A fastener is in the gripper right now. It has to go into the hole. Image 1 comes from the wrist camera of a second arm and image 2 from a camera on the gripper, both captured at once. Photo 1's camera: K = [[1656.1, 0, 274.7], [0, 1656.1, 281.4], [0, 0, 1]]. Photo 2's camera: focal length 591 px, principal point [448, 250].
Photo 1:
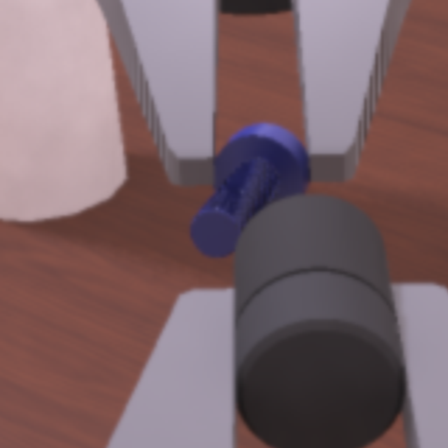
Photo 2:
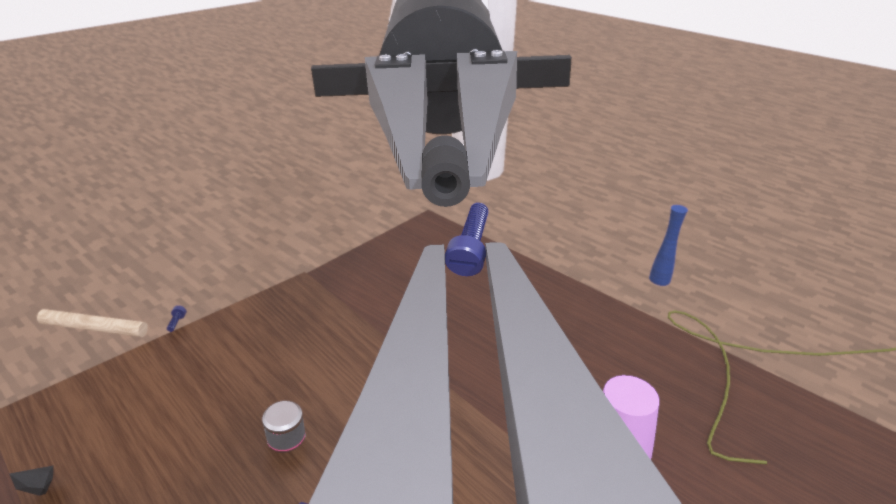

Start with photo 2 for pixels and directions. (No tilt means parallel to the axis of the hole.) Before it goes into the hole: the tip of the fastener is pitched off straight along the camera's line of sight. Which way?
Toward the lens
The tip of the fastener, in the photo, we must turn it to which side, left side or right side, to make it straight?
left
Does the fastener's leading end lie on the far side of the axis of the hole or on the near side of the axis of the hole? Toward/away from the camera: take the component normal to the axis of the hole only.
Far side
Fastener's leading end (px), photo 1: [214, 234]
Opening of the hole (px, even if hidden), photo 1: [309, 260]
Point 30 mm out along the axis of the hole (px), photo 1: [299, 131]
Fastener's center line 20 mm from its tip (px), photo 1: [258, 178]
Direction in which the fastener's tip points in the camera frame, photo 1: [-0.23, 0.37, -0.90]
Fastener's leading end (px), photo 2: [479, 209]
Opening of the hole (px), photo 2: [445, 185]
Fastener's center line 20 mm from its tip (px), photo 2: [466, 252]
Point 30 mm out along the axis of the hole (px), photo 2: [448, 232]
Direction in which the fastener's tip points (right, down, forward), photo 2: [0.23, -0.66, 0.72]
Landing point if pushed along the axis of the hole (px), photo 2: [477, 192]
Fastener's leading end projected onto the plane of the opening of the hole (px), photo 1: [213, 289]
